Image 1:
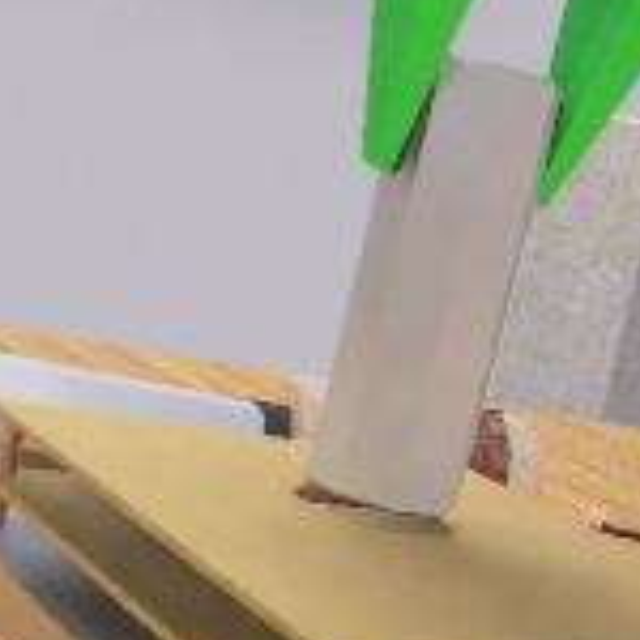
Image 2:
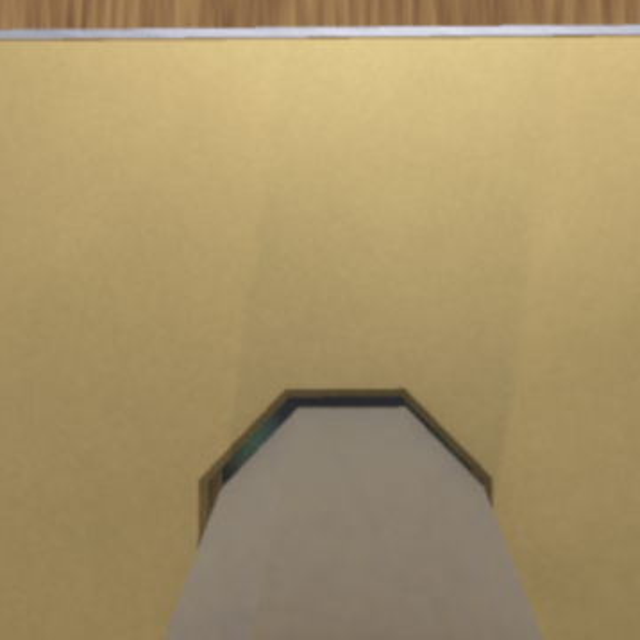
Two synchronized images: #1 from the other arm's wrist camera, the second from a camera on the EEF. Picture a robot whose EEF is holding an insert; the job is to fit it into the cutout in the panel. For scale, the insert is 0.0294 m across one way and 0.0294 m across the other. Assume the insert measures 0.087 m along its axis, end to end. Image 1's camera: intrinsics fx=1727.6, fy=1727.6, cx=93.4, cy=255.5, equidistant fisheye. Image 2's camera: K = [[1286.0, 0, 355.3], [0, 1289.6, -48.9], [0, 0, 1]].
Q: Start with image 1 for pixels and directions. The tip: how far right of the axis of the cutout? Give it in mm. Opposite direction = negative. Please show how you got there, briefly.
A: Tip at (379, 496), cutout at (375, 509)
Gap along the axis ≈ 2.4 mm
Pushed straight in, it lands at (376, 508)
Its miss has a component of 1.1 px right
Scale that way ≈ 5.02 px/mm
Offset = 1.1 / 5.02 = 0.2 mm
Answer: 0.2
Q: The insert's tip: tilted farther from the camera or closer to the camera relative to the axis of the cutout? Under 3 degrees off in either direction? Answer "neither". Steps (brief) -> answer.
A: If it were straight, the insert would be seen about 79° from end-on
It's seen about 79° from end-on
Its rear end leans 79 - 79 = 0°
Answer: neither
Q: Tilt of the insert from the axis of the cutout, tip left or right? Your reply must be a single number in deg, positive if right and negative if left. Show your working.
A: Tip at (379, 496)
50 mm back along its center line: (442, 251)
If it were straight, that would be at (441, 251)
The difference has a component of 1.7 px right
At about 5.11 px/mm, that's 1.7 / 5.11 = 0.3 mm
Its rear end leans asin(0.3 / 50) = 0° that way
Answer: 0
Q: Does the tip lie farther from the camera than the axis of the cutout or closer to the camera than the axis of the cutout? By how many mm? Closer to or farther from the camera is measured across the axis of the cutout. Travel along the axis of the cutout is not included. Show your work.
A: Image 1: tip at (379, 496), cutout at (375, 509)
Image 2: tip at (352, 542), cutout at (345, 543)
Let g be the gap along the axis, d the offset away from image 1's camera, and s the offset to the right in image 1
s ≈ 0.2 mm
In image 1 it looks 2.6 mm out along the axis: 0.98 g + 0.2 d = 2.6
In image 2 it looks -0.1 mm out along the axis: 0.27 g - 0.8 d + 0.54 s = -0.1
Solving: g = 2.4 mm, d = 1.1 mm
Answer: Farther, 1.1 mm
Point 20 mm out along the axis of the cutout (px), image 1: (400, 412)
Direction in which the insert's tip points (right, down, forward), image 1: [-0.23, 0.97, 0.10]
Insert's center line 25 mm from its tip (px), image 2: (353, 623)
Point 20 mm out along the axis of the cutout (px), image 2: (344, 603)
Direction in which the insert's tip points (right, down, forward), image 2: [0.00, 0.15, 0.99]
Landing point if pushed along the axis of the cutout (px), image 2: (352, 536)
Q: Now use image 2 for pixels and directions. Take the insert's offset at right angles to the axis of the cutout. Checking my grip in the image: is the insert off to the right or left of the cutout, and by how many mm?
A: Right, 0.8 mm
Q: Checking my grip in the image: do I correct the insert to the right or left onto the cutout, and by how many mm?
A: Left, 0.8 mm
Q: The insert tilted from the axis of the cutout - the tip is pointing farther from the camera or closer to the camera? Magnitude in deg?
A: 0 degrees
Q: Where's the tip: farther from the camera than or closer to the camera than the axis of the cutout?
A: Closer
